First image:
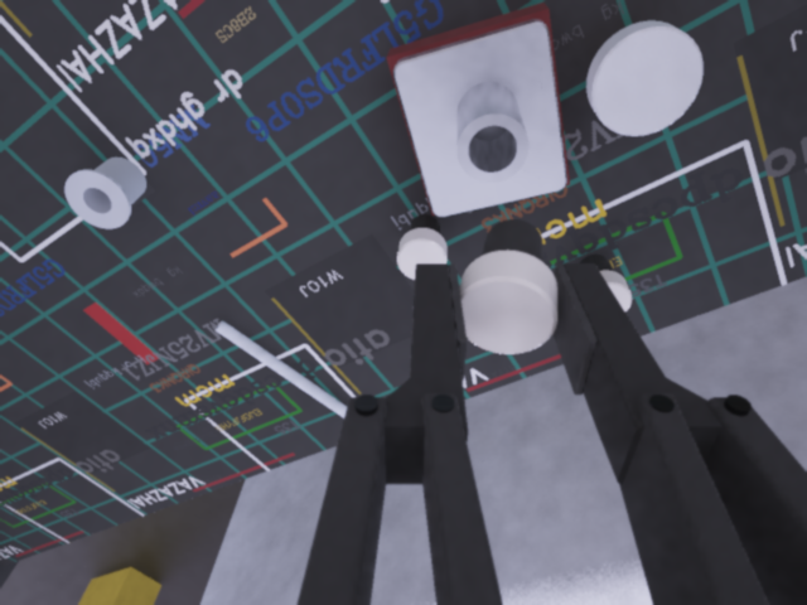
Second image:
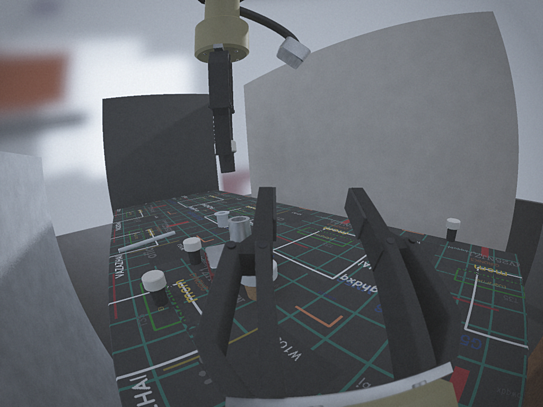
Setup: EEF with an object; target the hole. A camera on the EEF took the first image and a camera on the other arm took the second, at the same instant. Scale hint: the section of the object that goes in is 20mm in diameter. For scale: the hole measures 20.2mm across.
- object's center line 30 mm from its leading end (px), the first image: x=506, y=300
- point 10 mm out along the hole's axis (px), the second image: x=237, y=212
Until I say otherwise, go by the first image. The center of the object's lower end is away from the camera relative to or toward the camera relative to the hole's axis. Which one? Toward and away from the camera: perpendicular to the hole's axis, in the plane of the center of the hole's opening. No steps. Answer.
away
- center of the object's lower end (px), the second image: x=228, y=172
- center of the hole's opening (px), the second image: x=238, y=219
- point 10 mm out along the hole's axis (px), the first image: x=493, y=159
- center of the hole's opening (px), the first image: x=492, y=149
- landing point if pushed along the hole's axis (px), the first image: x=500, y=166
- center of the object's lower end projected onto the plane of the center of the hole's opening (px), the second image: x=233, y=220
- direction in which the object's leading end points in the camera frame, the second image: [0.12, 0.99, 0.08]
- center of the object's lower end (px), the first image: x=513, y=243
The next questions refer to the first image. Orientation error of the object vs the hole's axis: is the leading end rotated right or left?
right
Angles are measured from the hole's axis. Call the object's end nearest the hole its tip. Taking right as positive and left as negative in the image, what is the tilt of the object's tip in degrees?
8.6°
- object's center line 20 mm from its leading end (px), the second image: x=226, y=156
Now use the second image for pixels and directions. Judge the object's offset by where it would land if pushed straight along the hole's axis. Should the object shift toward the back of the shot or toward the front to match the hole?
Toward the back
